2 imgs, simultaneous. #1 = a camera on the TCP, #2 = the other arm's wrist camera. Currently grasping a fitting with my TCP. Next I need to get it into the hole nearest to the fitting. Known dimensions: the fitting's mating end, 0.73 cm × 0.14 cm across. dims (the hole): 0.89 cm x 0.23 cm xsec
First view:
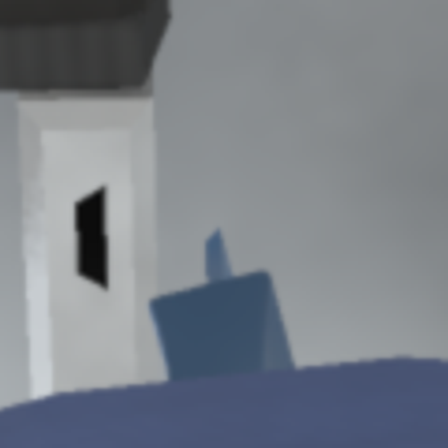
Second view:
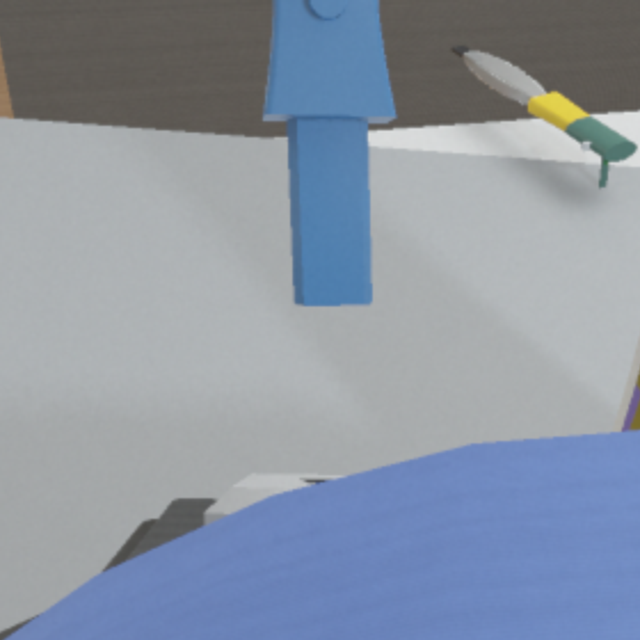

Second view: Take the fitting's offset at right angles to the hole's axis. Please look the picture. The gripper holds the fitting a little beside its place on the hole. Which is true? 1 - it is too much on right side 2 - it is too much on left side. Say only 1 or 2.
2
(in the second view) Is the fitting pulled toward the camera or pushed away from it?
pushed
